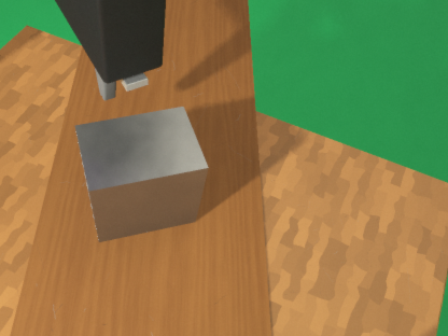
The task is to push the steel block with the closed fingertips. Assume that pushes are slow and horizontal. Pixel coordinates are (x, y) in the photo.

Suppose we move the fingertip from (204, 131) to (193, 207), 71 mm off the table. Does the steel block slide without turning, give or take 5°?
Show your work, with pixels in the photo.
In the photo, it goes mostly down.
The center of mass is at (139, 177). Projected to the push's height, it's at (139, 154).
The push's line passes right of the center of mass.
Pushing down, right of the center of mass, turns it clockwise.
Answer: No
